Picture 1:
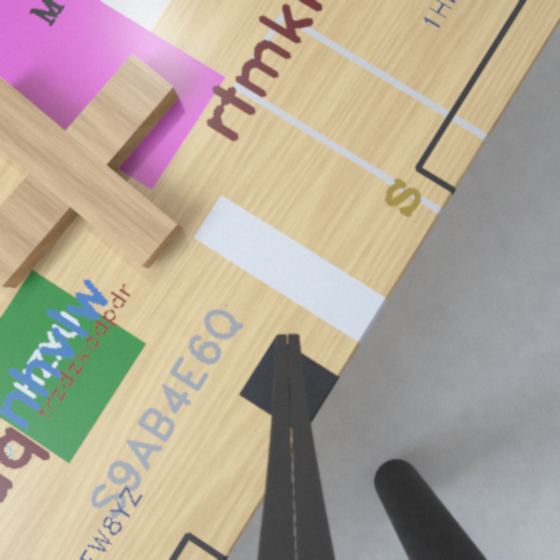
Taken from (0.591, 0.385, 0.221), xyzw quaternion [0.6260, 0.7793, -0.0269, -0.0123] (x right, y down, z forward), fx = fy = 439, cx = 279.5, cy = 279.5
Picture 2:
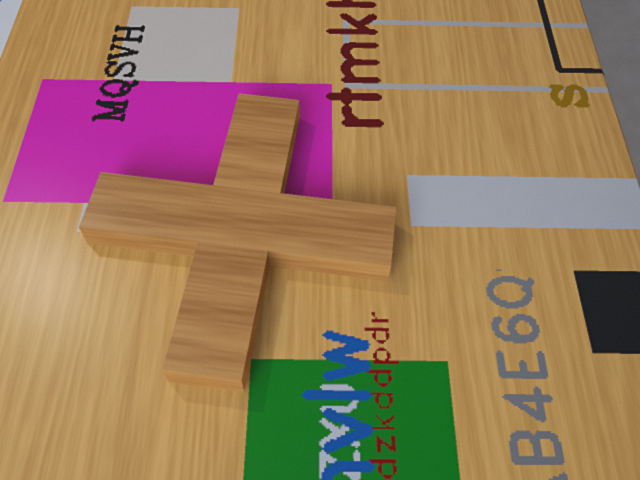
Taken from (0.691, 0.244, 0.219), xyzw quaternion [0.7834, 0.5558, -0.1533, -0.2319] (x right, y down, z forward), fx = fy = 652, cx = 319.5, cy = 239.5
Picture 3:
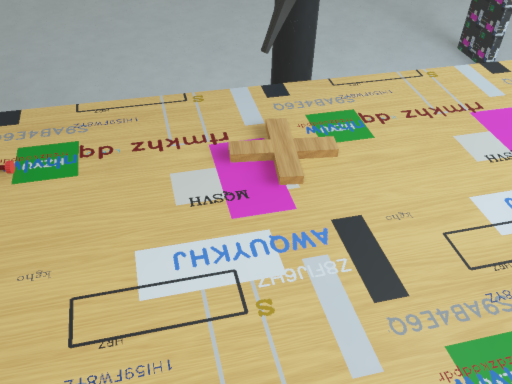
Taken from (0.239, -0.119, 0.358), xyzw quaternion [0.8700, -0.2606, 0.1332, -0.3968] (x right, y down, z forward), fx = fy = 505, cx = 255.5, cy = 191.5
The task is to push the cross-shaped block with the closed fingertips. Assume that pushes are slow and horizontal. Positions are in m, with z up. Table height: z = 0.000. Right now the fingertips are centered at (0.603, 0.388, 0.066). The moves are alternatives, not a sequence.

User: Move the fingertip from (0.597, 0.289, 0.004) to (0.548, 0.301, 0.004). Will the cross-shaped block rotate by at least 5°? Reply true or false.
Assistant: true

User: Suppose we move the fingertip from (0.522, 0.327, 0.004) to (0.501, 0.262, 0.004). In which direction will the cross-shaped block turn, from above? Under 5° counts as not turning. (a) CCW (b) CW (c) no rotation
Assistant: a

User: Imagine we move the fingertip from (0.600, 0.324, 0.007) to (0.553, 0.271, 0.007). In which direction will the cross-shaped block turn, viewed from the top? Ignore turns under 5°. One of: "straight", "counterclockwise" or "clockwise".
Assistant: straight

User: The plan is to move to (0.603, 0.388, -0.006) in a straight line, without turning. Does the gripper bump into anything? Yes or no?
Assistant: Yes

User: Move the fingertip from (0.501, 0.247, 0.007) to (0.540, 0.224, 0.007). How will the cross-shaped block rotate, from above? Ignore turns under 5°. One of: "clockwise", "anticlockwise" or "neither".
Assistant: anticlockwise

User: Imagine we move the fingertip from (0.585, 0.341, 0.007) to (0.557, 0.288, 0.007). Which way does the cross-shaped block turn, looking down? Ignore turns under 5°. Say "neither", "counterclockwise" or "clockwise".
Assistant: neither

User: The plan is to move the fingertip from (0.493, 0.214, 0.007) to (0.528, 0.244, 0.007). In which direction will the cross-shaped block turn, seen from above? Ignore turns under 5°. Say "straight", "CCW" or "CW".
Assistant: CCW

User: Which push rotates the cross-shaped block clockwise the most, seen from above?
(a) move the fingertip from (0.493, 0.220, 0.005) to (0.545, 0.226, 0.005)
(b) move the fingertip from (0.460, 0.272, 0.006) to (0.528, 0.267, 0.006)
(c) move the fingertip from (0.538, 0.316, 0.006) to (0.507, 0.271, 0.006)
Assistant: (b)

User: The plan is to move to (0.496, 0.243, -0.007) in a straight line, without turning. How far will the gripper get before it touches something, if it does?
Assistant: About 0.141 m
